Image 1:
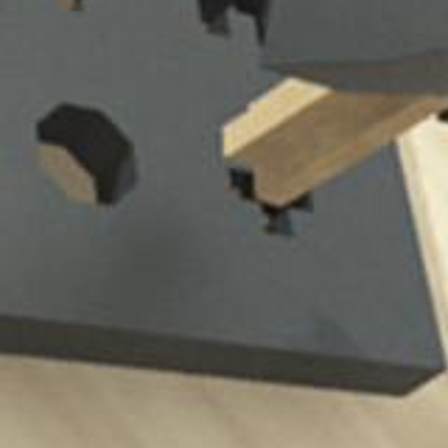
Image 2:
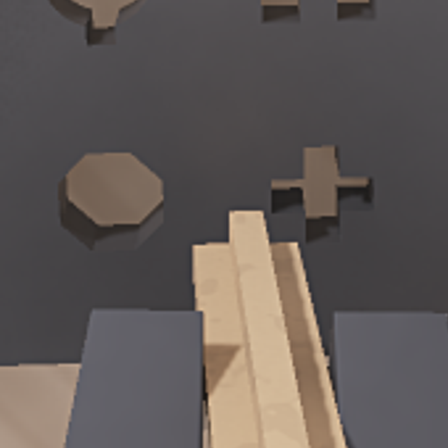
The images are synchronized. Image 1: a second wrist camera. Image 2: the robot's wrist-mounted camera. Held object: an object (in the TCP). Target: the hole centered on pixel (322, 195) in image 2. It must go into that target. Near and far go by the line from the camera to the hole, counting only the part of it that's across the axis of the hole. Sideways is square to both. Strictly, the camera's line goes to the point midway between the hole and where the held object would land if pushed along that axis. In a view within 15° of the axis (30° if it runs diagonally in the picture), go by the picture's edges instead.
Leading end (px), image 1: [261, 157]
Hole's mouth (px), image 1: [271, 190]
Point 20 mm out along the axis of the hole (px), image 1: [394, 91]
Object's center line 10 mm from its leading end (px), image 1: [331, 114]
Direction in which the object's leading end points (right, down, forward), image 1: [-0.70, 0.43, 0.57]
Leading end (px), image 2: [244, 255]
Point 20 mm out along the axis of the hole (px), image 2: [336, 275]
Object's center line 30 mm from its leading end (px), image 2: [273, 434]
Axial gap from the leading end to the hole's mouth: 9 mm
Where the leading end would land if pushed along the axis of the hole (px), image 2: [243, 222]
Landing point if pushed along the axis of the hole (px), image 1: [209, 200]

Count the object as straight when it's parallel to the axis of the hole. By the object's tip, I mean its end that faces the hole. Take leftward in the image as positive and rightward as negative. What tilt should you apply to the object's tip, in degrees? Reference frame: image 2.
-3°

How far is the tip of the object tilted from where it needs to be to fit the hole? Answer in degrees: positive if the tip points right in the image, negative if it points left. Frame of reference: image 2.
-3°

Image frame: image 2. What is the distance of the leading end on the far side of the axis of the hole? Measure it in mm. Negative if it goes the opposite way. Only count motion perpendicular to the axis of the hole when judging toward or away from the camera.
2

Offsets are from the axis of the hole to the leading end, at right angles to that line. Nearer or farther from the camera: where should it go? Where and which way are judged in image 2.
nearer

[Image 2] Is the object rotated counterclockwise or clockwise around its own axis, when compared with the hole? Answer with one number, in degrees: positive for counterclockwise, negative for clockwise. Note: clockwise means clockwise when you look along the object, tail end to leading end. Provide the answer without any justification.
-3

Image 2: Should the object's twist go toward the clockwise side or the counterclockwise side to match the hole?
counterclockwise

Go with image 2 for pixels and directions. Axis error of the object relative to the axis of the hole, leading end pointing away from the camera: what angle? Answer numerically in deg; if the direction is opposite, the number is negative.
-5

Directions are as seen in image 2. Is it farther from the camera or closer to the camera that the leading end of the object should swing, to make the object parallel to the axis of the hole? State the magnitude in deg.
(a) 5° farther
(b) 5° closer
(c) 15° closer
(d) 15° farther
a
